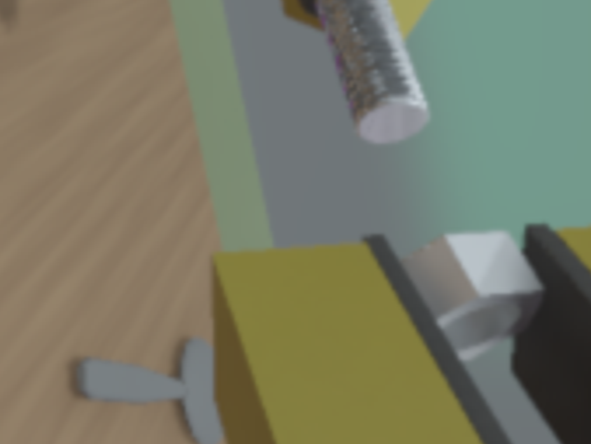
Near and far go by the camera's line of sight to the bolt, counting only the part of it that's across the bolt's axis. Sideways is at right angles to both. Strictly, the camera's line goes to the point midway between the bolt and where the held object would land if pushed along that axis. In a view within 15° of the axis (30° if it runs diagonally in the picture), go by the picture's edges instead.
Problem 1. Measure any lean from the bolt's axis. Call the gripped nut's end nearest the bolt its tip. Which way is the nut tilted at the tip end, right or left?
Left
